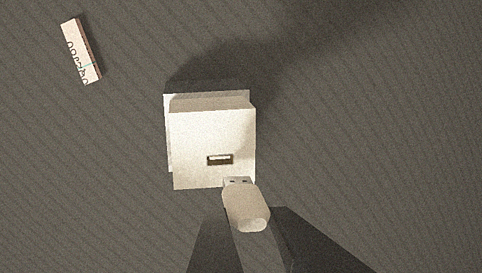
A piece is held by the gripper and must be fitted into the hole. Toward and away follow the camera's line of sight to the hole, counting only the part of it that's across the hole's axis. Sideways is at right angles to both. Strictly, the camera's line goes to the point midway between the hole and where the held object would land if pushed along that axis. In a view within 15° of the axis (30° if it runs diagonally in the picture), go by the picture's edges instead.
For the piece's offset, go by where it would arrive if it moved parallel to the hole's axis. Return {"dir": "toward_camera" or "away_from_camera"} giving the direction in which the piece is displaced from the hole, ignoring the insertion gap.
{"dir": "away_from_camera"}
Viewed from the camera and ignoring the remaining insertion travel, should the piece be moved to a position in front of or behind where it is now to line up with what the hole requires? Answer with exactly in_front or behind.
in_front
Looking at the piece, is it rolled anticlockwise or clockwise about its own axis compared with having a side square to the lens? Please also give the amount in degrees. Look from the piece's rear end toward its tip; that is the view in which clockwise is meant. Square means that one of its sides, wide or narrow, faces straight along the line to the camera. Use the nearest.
clockwise, 21°
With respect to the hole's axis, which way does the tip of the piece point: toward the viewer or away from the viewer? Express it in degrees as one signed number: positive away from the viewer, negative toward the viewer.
2
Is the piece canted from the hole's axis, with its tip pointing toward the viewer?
no
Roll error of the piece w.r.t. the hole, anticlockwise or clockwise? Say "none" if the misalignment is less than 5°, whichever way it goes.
none
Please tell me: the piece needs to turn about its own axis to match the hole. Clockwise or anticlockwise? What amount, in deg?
anticlockwise, 3°
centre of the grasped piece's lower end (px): (236, 180)
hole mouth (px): (220, 160)
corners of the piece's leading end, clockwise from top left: (222, 176), (249, 175), (249, 185), (222, 185)
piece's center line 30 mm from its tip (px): (248, 214)
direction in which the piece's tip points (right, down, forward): [0.00, -0.21, 0.98]
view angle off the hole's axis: 24°
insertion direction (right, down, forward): [-0.02, -0.24, 0.97]
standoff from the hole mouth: 14 mm
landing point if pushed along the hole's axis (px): (231, 167)
